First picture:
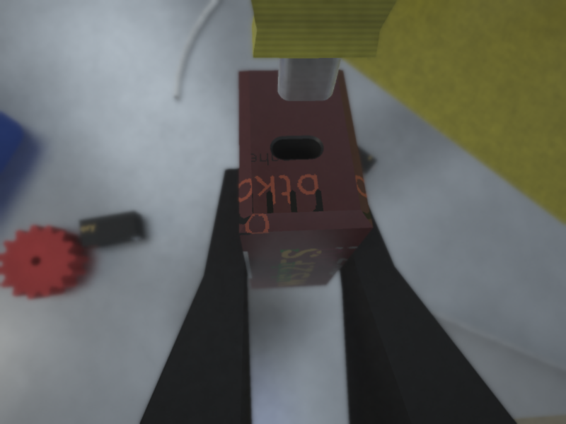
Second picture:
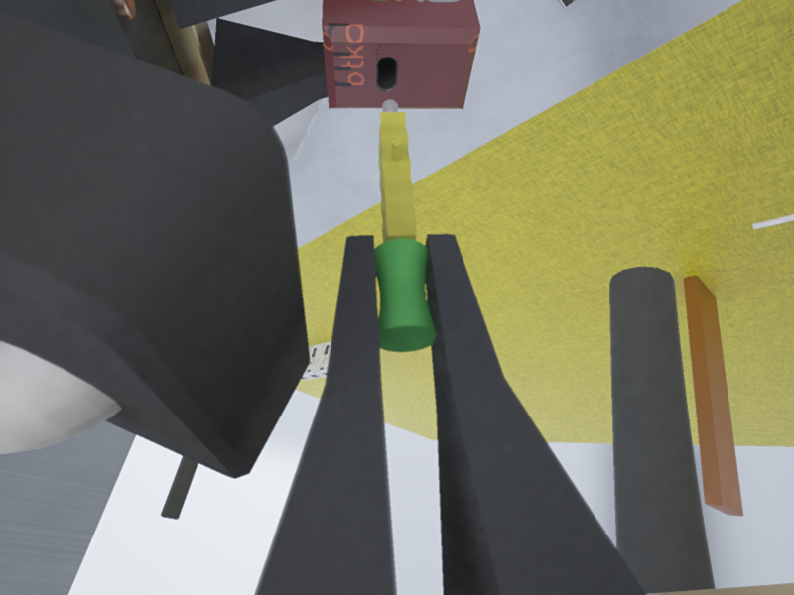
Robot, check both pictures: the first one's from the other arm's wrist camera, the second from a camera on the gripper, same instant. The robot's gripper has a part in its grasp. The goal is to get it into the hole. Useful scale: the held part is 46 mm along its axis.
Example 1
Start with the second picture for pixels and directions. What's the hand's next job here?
It's lined up and straight, so guide it straight in.
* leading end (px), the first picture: (305, 92)
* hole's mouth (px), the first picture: (296, 147)
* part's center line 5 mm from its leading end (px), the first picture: (310, 56)
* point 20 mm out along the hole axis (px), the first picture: (315, 21)
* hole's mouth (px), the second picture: (387, 74)
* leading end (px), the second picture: (389, 113)
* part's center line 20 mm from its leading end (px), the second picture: (395, 196)
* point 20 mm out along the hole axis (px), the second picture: (392, 147)
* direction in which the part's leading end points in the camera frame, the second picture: [-0.05, -0.87, 0.49]
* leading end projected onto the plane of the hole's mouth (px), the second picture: (386, 74)
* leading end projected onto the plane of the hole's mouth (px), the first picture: (297, 148)
